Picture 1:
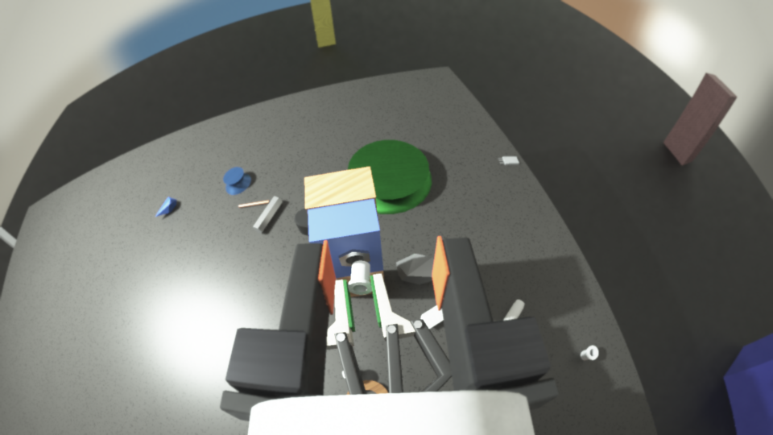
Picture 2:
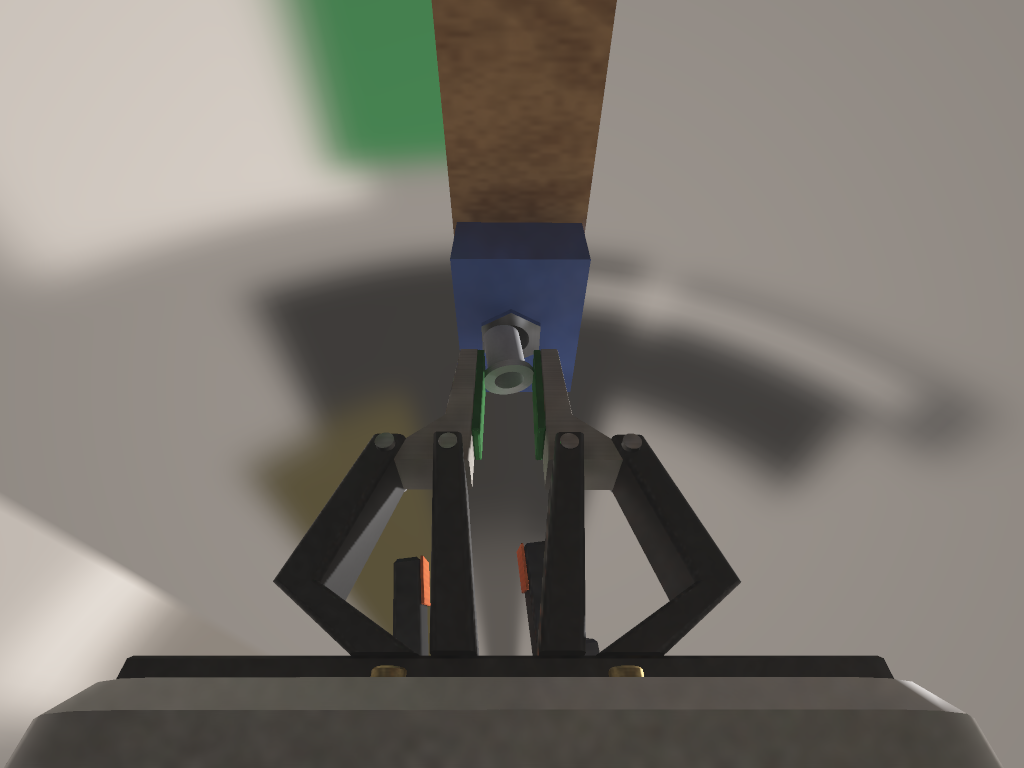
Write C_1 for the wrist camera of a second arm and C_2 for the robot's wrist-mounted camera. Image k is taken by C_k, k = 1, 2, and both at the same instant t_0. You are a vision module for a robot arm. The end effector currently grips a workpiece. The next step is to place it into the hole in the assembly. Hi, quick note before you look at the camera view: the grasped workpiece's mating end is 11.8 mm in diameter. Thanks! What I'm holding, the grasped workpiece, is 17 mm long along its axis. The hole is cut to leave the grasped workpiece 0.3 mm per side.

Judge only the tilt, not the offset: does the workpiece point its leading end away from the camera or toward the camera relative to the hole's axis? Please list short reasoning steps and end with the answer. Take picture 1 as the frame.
Leading end at x=361, y=265
10 mm back along its center line: x=360, y=278
If it were straight, that would be at x=363, y=279
The difference has a component of 1.0 px toward the camera
At about 0.6 px/mm, that's 1.0 / 0.6 = 1.7 mm
Its rear end leans asin(1.7 / 10) = 10° that way, so its leading end points away from the camera
Answer: Away

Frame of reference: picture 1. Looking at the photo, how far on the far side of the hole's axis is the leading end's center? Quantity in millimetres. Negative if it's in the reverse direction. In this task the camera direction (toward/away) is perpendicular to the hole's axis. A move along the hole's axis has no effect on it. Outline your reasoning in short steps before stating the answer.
Picture 1: leading end at x=361, y=265, hole at x=355, y=259
Picture 2: leading end at x=501, y=336, hole at x=510, y=339
Let g be the gap along the axis, d the offset away from picture 1's camera, and s the offset to the right in picture 1
s ≈ 3.5 mm
In picture 1 it looks 4.5 mm out along the axis: 0.9 g + 0.44 d = 4.5
In picture 2 it looks -0.9 mm out along the axis: 0.65 g - 0.76 d - 0.04 s = -0.9
Solving: g = 3.2 mm, d = 3.7 mm
Answer: 3.7

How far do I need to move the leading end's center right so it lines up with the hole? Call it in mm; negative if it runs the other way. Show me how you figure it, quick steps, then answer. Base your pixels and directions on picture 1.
Leading end at x=361, y=265, hole at x=355, y=259
Gap along the axis ≈ 3.2 mm
Pushed straight in, it lands at x=360, y=261
Its miss has a component of 5.3 px right
Scale that way ≈ 1.52 px/mm
Offset = 5.3 / 1.52 = 3.5 mm
Answer: -3.5

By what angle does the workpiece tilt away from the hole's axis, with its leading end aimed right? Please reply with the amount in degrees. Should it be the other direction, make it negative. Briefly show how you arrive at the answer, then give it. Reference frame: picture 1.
Leading end at x=361, y=265
10 mm back along its center line: x=360, y=278
If it were straight, that would be at x=363, y=279
The difference has a component of 2.6 px left
At about 1.56 px/mm, that's 2.6 / 1.56 = 1.7 mm
Its rear end leans asin(1.7 / 10) = 10° that way, so its leading end points right
Answer: 10

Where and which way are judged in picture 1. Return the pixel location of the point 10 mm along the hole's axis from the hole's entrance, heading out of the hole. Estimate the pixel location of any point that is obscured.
x=357, y=273

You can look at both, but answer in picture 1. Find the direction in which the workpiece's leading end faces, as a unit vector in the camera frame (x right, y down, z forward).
[-0.01, -0.72, 0.69]

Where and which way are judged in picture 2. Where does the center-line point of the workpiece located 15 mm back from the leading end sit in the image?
x=508, y=374

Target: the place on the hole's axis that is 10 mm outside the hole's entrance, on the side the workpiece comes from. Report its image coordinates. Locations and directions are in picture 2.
x=510, y=359

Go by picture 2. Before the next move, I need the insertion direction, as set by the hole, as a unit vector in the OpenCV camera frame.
[0.00, -0.72, 0.69]

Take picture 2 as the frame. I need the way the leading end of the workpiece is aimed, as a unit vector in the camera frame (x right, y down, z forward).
[-0.16, -0.83, 0.54]

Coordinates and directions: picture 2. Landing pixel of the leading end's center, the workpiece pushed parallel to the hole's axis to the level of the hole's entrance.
x=501, y=330

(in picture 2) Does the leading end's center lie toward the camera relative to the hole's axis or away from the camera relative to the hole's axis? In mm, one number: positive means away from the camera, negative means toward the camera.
-3.9

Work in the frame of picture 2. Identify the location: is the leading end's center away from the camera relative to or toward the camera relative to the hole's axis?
Toward

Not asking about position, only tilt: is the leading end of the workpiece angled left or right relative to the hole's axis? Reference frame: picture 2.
Left

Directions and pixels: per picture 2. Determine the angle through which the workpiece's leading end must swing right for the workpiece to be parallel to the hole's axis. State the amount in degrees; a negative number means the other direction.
9
